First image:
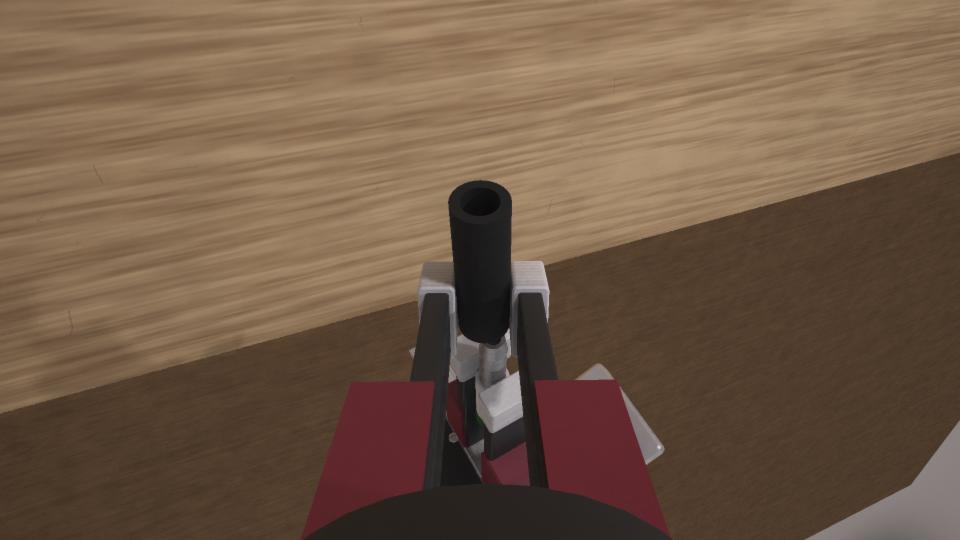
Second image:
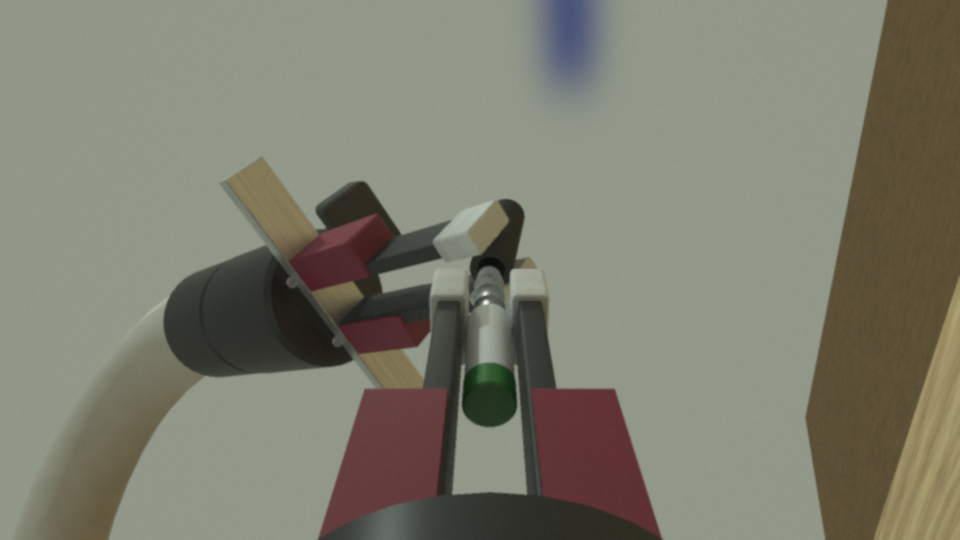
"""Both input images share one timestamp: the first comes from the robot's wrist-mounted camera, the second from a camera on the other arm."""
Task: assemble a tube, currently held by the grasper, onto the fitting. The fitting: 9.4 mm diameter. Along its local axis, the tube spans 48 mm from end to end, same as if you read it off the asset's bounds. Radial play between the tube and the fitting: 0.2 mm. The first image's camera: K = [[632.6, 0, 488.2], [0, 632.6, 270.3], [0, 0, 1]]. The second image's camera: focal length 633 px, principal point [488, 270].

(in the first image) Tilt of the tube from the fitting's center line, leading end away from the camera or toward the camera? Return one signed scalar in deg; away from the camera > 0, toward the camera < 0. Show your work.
If it were straight, the tube would be seen about 28° from end-on
It's seen about 36° from end-on
Its rear end leans 36 - 28 = 8° away from the camera, so its leading end points toward the camera
Answer: -8
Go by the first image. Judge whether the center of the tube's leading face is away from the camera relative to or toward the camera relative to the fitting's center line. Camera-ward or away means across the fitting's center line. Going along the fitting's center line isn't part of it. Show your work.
The first image: leading end at [484, 322], fitting at [493, 338]
The second image: leading end at [491, 269], fitting at [489, 276]
Let g be the gap along the axis, d the offset away from the first image's camera, and s the offset to the right in the first image
s ≈ -2.8 mm
In the first image it looks 4.5 mm out along the axis: 0.44 g + 0.9 d + 0.01 s = 4.5
In the second image it looks 0.6 mm across the axis (right is positive): 0.86 d - 0.51 s = 0.6
Solving: g = 12.3 mm, d = -1.0 mm
Answer: toward
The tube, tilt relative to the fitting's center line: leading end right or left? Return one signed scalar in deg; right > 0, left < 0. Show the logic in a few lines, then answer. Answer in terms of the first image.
Leading end at [484, 322]
30 mm back along its center line: [481, 253]
If it were straight, that would be at [484, 266]
The difference has a component of 2.5 px left
At about 3.94 px/mm, that's 2.5 / 3.94 = 0.6 mm
Its rear end leans asin(0.6 / 30) = 1° that way, so its leading end points right
Answer: 1
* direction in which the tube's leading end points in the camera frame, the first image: [0.02, 0.65, 0.76]
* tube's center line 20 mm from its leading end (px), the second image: [498, 245]
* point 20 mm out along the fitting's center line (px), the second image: [489, 253]
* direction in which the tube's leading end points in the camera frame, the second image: [-0.13, 0.45, -0.88]
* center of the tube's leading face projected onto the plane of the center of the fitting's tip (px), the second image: [491, 285]
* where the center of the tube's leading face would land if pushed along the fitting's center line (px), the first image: [484, 341]
